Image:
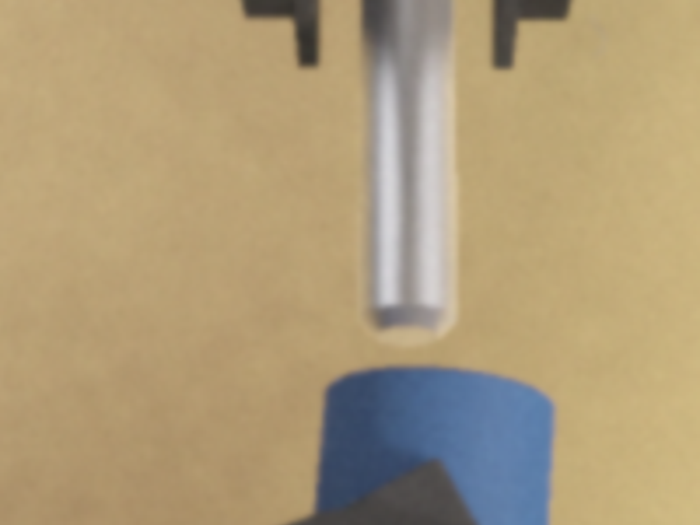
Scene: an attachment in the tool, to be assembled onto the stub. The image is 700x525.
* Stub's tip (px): [407, 336]
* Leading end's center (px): [440, 397]
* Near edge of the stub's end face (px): [406, 327]
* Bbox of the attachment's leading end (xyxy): [325, 364, 555, 427]
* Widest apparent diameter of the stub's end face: 64 px
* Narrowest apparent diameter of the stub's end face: 19 px
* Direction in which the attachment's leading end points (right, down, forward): [0.08, -0.94, 0.33]
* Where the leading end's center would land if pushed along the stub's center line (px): [439, 328]
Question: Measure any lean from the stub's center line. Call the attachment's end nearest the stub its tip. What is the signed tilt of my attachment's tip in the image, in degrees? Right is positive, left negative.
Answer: 4°
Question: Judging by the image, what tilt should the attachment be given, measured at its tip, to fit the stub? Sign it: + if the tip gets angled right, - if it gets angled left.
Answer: -4°
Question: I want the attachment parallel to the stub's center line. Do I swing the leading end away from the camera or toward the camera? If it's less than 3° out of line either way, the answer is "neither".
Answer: neither
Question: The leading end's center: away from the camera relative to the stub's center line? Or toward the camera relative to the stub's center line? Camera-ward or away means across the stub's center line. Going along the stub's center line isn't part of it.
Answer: Toward
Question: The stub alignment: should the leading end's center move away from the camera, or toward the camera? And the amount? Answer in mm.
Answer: 1.8 mm away
